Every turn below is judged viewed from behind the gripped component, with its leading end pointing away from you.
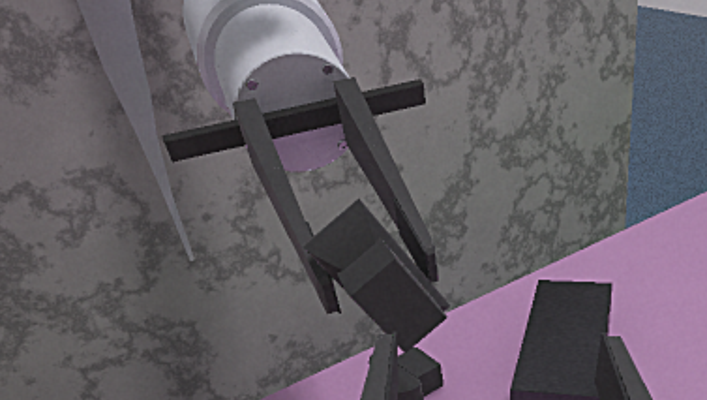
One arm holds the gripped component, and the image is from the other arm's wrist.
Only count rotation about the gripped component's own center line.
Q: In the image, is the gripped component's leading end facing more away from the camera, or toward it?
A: Toward
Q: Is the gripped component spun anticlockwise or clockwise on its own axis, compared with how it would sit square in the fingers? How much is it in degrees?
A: 26° clockwise
